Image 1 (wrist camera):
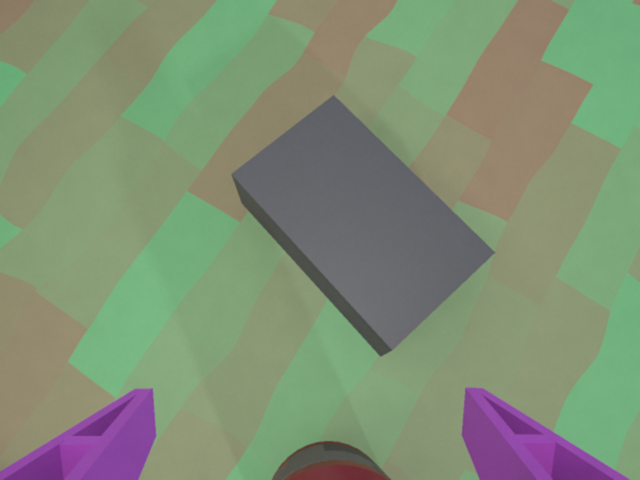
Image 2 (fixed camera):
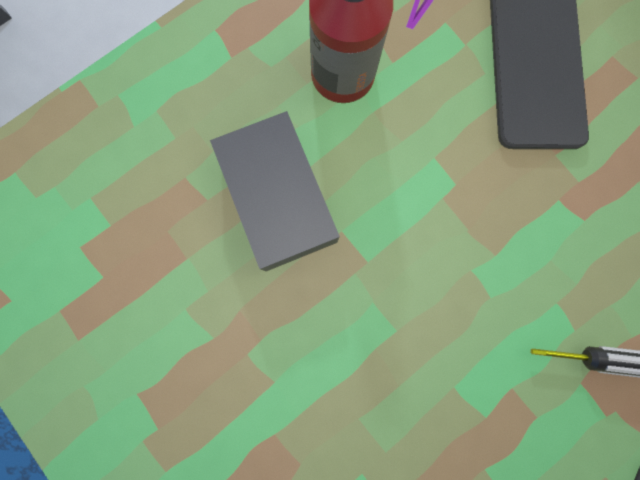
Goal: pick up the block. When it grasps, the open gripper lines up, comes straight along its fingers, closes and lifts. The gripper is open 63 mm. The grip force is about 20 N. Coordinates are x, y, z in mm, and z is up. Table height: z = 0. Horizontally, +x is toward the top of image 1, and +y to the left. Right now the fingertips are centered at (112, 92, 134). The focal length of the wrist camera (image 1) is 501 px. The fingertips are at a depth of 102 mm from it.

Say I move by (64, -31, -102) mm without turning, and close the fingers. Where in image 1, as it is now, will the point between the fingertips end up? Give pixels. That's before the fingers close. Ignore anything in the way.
(381, 250)

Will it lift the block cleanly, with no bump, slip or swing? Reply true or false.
false
